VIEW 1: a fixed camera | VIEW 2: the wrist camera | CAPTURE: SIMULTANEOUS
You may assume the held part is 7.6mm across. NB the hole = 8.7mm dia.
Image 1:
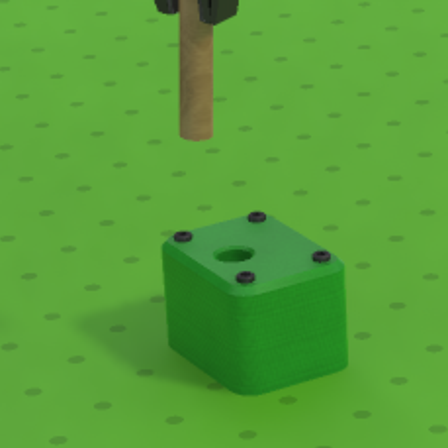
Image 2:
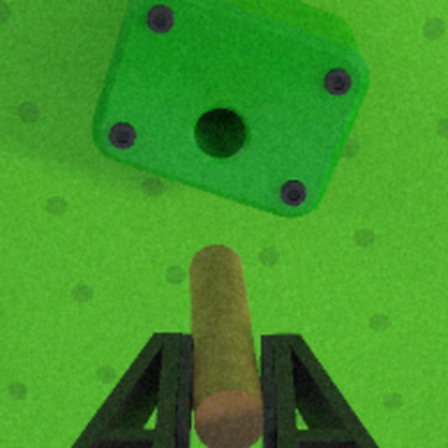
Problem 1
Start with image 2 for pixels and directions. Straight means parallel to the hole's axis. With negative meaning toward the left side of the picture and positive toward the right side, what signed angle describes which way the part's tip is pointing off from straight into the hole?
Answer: -3°

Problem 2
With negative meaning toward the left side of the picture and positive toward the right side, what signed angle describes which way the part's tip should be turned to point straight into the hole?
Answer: +3°

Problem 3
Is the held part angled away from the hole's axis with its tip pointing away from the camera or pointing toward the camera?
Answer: away

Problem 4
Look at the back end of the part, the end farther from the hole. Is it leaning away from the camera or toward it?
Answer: Toward it

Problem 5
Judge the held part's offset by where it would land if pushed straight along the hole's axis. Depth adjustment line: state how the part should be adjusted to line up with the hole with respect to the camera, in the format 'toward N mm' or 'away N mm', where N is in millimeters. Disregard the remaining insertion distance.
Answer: toward 9.8 mm

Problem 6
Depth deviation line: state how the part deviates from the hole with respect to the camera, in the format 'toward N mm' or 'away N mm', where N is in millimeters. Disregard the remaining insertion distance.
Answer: away 9.8 mm
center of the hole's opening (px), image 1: (233, 253)
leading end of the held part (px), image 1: (196, 135)
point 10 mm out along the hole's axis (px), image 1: (231, 213)
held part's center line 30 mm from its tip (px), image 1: (196, 4)
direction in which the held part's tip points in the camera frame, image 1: [-0.02, 0.87, 0.49]
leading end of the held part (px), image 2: (216, 269)
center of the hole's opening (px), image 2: (220, 134)
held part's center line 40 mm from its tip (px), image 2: (228, 407)
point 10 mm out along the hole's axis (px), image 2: (219, 154)
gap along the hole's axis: 32.1 mm
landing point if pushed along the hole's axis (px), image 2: (218, 190)
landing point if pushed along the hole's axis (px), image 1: (205, 267)
